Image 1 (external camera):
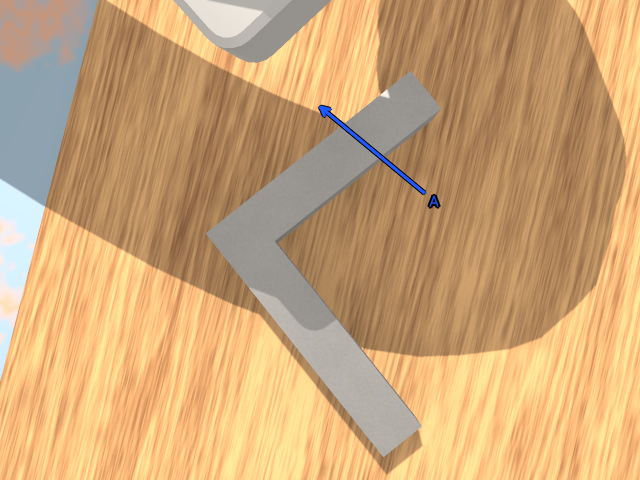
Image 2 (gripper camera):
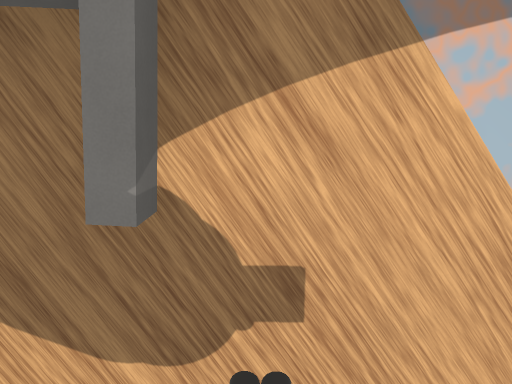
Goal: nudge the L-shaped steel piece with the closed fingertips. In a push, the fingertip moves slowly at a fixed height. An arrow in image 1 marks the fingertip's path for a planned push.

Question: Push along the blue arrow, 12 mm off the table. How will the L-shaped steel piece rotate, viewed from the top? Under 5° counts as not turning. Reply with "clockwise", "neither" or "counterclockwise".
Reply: counterclockwise

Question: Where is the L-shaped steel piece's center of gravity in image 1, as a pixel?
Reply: (325, 255)
